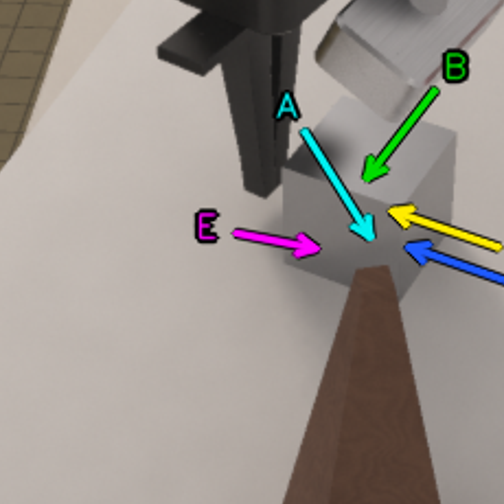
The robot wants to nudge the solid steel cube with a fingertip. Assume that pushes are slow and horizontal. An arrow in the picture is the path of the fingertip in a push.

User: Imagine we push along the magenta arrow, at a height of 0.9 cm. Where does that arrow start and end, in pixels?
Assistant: From [236, 233] to [315, 248]

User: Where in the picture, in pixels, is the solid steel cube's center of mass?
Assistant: [369, 198]

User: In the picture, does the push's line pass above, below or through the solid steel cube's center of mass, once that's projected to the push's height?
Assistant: Below it

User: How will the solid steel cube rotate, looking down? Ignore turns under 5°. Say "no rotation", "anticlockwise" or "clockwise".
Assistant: anticlockwise
